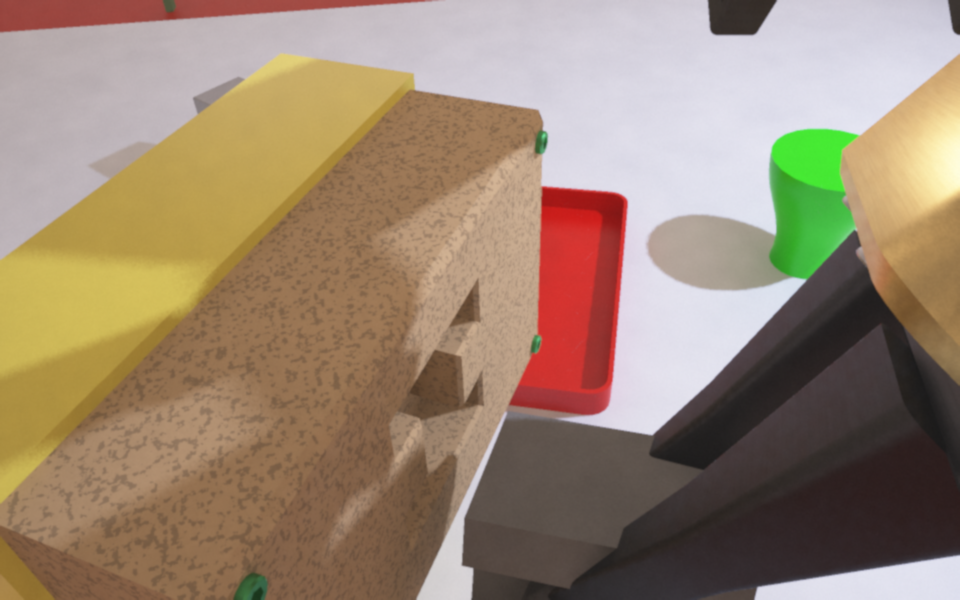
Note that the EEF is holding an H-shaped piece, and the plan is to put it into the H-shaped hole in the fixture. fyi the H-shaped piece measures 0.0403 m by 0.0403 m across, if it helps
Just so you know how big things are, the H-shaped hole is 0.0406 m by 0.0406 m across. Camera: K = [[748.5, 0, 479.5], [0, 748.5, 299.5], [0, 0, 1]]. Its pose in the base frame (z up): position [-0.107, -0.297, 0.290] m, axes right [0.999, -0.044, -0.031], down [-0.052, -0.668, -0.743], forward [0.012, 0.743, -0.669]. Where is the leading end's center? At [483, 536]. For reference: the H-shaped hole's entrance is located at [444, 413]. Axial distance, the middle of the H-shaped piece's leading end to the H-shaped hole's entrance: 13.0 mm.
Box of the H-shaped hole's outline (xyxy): [396, 296, 481, 533]
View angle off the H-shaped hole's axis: 73°
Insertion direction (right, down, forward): [-0.93, -0.23, 0.29]
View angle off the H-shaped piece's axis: 82°
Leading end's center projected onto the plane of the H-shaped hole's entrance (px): [429, 517]

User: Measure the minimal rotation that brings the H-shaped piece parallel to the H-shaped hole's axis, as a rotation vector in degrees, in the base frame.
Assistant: [0, 0, -8]

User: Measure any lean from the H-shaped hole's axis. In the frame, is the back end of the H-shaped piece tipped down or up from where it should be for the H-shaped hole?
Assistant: up

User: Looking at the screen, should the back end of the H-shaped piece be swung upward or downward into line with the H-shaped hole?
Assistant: downward

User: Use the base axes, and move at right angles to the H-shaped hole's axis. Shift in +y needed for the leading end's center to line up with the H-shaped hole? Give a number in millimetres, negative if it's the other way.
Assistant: +11

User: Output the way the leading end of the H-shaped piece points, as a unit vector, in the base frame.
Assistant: [-0.96, 0.28, 0.00]

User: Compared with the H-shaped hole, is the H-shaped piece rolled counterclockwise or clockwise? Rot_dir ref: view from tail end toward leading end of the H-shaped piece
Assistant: Clockwise

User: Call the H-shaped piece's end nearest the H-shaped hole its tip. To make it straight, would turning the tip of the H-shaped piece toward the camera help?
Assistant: No

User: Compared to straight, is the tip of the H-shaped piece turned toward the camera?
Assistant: Yes

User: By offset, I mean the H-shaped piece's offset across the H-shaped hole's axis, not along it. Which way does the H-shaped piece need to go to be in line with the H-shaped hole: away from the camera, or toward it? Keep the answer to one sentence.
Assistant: It needs to go toward the camera.

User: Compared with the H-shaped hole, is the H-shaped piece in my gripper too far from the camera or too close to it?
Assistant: It's too far from the camera.
